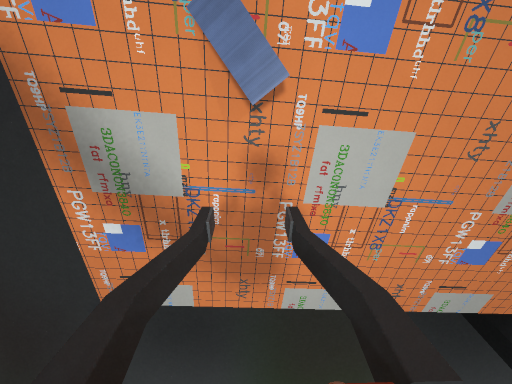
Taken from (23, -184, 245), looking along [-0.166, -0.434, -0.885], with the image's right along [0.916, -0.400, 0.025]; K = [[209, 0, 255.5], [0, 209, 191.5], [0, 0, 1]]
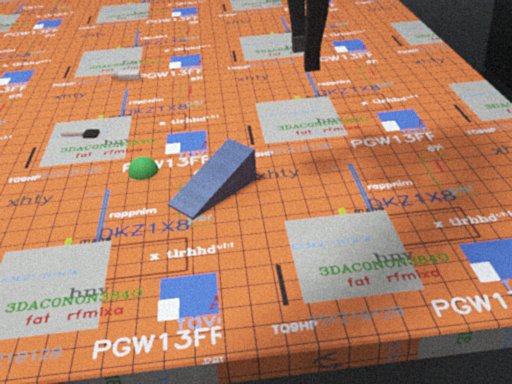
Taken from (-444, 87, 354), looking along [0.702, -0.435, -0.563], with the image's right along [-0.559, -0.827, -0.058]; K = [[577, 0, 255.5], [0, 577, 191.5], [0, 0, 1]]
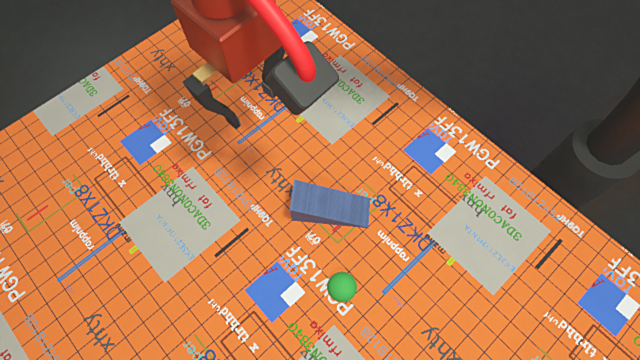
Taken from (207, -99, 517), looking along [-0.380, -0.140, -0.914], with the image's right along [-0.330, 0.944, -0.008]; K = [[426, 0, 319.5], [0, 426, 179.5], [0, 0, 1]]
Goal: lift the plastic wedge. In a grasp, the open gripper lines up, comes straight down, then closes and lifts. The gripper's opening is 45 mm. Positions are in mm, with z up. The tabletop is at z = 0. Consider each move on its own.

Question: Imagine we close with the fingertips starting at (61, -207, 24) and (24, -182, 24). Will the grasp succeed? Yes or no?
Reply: No

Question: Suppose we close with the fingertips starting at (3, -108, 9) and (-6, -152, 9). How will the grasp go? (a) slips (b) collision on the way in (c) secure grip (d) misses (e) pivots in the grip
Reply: a
